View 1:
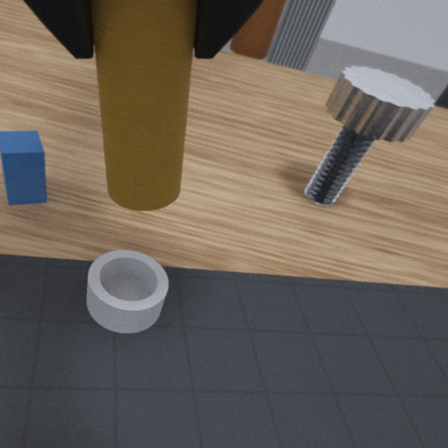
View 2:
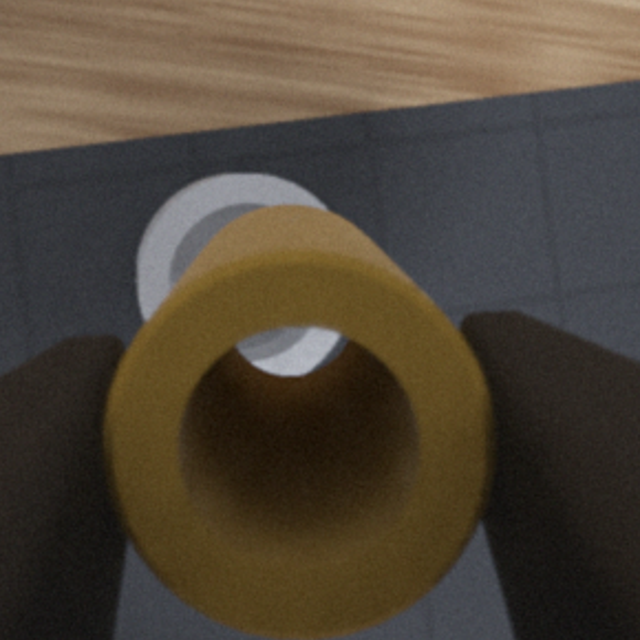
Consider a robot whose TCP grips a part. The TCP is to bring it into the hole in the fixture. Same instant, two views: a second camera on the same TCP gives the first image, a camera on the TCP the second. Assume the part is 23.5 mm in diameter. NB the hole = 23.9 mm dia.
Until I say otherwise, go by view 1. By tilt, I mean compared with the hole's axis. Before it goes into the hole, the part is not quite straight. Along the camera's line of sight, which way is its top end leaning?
Toward the camera
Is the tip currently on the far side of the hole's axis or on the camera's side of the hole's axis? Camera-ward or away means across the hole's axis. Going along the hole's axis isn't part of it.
Far side
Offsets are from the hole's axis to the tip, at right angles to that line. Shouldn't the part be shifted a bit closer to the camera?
Yes
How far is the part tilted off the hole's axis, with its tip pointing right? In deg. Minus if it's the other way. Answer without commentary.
9
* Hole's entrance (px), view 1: [129, 278]
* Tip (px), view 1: [143, 187]
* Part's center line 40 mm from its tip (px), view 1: [143, 39]
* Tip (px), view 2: [290, 310]
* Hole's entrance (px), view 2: [247, 282]
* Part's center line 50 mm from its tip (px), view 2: [298, 437]
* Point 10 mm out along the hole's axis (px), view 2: [257, 289]
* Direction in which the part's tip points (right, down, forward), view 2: [0.02, 0.00, 1.00]
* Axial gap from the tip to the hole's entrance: 41.4 mm
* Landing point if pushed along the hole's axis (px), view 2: [242, 274]
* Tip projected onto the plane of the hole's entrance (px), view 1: [127, 275]
